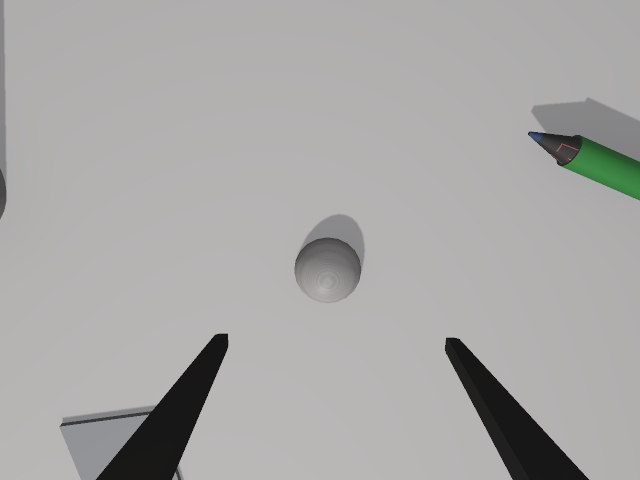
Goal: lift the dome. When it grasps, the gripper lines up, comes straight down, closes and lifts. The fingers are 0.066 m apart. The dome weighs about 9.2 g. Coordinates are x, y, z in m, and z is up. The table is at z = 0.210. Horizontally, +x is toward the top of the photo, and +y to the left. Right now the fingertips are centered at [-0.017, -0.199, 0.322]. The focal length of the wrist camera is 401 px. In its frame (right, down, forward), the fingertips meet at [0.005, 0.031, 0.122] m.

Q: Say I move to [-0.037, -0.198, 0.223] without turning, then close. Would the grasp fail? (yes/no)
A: yes
